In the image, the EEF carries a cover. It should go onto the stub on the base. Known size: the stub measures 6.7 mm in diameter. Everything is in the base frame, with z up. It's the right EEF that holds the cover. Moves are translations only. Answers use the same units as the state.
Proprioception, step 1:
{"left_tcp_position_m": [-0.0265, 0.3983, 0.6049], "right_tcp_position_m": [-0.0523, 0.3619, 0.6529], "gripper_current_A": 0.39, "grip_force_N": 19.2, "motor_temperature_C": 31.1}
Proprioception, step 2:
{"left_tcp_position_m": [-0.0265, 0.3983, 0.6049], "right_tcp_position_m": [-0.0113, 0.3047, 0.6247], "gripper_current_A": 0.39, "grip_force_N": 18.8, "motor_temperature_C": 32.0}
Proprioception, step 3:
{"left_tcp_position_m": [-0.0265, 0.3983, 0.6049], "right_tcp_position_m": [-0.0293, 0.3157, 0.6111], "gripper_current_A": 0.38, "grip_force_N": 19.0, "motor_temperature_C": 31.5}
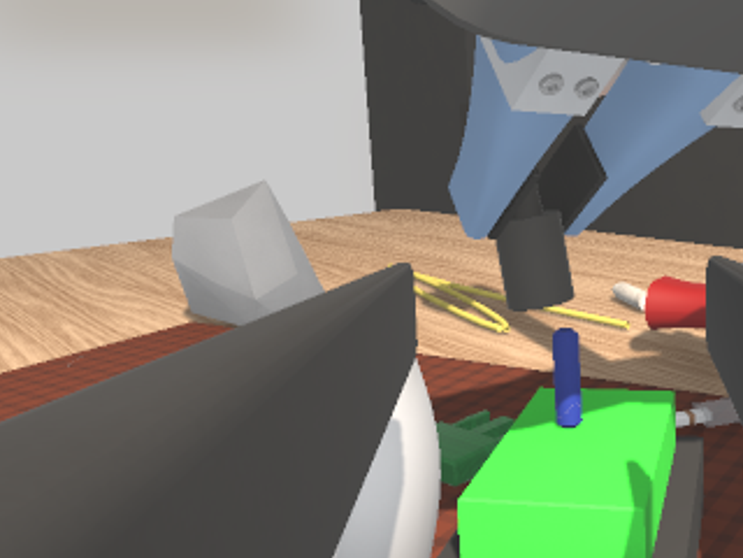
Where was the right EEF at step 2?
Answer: [-0.0113, 0.3047, 0.6247]
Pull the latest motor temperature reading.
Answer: 31.5 C
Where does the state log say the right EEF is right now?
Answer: [-0.0293, 0.3157, 0.6111]
